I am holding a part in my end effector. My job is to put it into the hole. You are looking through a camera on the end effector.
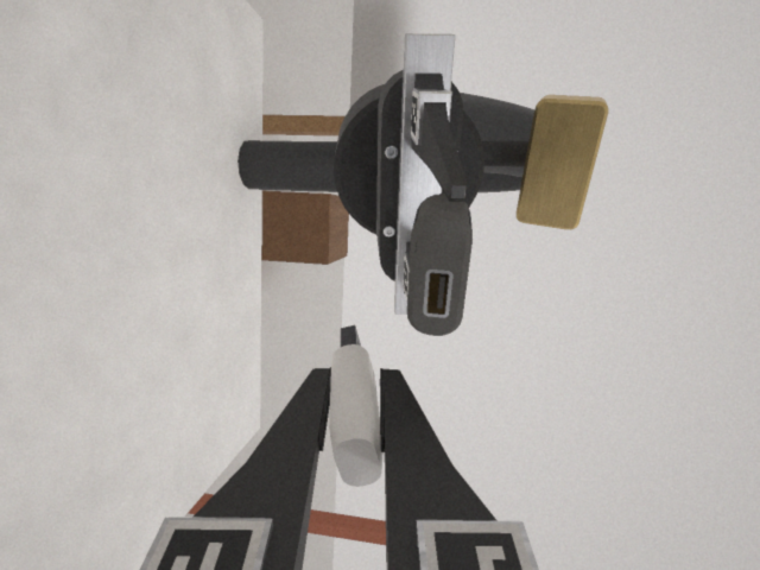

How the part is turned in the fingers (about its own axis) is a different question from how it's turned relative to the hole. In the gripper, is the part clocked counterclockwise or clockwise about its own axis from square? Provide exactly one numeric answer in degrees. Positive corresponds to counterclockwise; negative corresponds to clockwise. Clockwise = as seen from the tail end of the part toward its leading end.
13
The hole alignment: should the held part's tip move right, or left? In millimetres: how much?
19.9 mm right
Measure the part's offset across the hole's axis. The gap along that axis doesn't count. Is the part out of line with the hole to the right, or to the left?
left
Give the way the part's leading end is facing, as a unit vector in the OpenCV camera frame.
[-0.07, -0.42, 0.91]
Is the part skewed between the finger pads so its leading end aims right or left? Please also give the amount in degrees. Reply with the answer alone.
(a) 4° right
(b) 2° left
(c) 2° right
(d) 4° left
d
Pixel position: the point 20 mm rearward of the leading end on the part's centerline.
(354, 387)
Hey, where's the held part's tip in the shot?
(352, 342)
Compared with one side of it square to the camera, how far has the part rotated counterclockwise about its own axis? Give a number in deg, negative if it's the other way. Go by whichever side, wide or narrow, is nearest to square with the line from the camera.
12
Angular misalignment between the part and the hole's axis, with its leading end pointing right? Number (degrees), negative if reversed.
-13
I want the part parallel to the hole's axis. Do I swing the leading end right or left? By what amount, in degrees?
13° right
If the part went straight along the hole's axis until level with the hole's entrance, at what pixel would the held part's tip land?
(353, 341)
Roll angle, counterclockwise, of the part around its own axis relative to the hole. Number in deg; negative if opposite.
13
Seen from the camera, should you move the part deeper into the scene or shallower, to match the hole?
Shallower
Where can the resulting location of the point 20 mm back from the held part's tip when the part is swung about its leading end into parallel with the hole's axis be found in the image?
(335, 390)
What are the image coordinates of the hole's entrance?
(437, 294)
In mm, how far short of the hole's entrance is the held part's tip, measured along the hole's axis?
0.6 mm
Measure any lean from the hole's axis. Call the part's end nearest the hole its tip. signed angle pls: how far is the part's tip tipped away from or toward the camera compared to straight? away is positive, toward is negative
+5°
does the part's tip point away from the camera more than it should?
yes
